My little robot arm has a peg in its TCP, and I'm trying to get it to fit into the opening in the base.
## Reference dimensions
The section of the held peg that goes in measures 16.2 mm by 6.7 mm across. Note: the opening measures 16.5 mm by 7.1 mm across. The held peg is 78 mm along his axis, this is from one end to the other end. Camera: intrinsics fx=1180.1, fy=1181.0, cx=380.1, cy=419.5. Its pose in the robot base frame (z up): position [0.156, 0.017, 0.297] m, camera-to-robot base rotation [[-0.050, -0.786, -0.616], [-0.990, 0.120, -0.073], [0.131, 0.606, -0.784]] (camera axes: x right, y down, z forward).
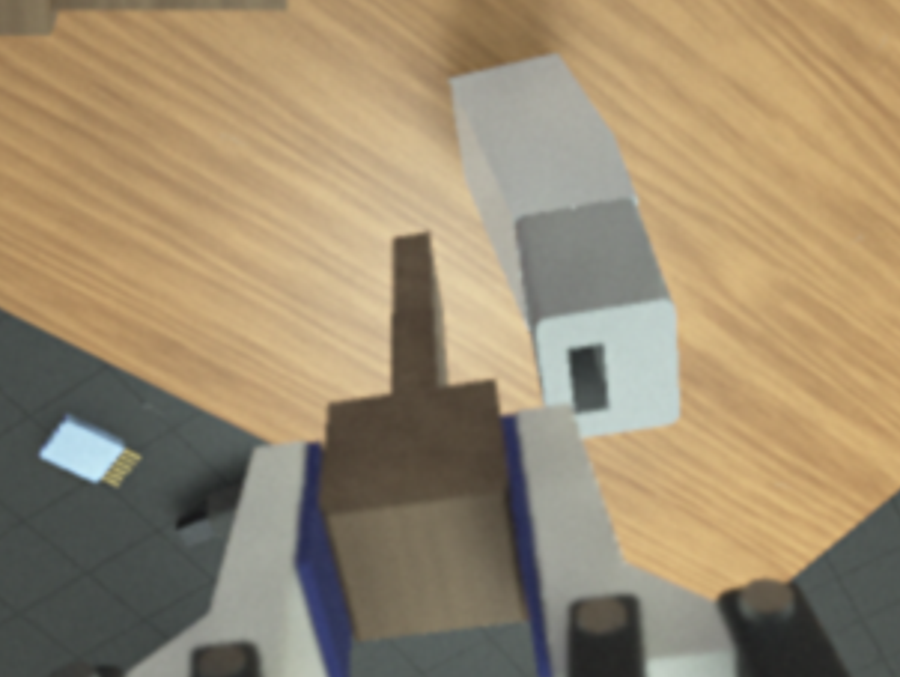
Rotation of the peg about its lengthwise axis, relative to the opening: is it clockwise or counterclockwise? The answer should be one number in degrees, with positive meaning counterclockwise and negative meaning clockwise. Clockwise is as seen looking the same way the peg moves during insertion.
-1
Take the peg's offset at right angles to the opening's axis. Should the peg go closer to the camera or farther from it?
Farther
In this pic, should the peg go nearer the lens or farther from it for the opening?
Farther
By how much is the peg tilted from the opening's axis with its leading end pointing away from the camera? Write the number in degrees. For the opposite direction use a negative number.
5
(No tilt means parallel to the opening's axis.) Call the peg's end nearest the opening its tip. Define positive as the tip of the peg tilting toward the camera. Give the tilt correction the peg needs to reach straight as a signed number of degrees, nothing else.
5
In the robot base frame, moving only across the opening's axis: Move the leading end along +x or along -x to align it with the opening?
-x
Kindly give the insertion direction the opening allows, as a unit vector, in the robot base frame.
[0.02, -0.12, -0.99]
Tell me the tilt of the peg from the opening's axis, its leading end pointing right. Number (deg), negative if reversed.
0
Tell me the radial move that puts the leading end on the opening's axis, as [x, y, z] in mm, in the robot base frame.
[-28.9, -32.4, 3.4]
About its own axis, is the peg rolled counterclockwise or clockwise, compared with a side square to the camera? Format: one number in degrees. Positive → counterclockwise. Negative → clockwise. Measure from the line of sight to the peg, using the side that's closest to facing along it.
7
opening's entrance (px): [588, 379]
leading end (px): [418, 275]
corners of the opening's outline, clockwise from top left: [566, 348], [603, 342], [609, 409], [574, 414]
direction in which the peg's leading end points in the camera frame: [0.01, -0.56, 0.83]
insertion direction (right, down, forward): [-0.01, -0.63, 0.78]
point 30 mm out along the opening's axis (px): [614, 483]
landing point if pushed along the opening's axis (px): [417, 260]
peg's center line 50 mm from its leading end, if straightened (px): [431, 461]
